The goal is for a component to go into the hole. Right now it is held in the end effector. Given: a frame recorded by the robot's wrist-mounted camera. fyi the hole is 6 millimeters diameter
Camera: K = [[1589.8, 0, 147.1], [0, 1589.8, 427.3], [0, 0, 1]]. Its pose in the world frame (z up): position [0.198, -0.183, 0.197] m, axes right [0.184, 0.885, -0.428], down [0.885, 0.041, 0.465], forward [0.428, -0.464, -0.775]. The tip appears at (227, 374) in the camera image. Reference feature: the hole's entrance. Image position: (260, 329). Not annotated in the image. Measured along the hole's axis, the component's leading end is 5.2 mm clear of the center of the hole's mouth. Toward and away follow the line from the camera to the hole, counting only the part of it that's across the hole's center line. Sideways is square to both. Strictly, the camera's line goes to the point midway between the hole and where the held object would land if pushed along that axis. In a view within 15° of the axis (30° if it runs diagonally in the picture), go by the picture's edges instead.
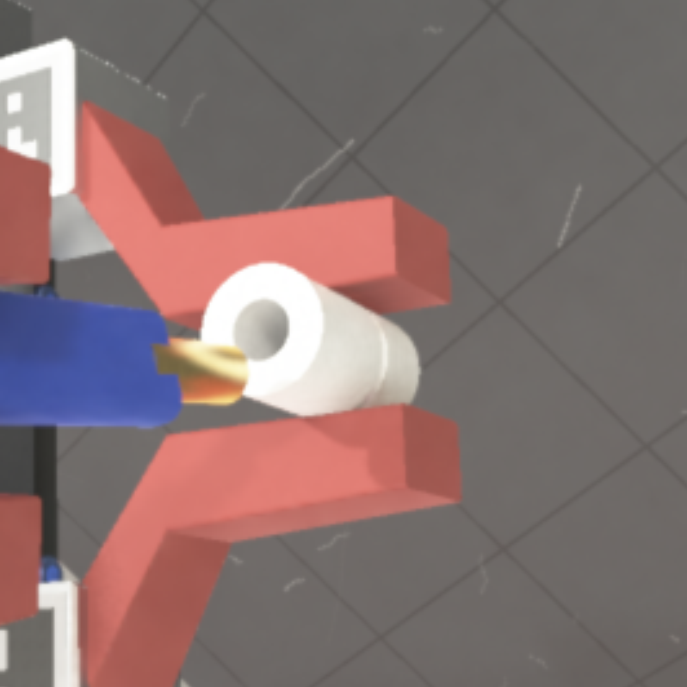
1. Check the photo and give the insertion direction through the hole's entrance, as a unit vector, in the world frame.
[0.59, 0.08, -0.80]

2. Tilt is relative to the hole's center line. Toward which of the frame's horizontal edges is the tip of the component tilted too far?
Toward the top edge

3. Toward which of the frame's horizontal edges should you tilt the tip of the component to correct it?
Toward the bottom edge

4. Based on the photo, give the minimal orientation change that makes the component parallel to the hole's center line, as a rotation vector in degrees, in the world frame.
[0, -8, -1]

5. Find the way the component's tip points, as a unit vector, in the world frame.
[0.47, 0.09, -0.88]
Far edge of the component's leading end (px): (206, 365)
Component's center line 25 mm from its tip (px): (59, 361)
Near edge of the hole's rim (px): (287, 340)
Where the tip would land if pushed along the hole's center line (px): (254, 384)
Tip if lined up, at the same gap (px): (233, 317)
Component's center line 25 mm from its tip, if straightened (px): (65, 313)
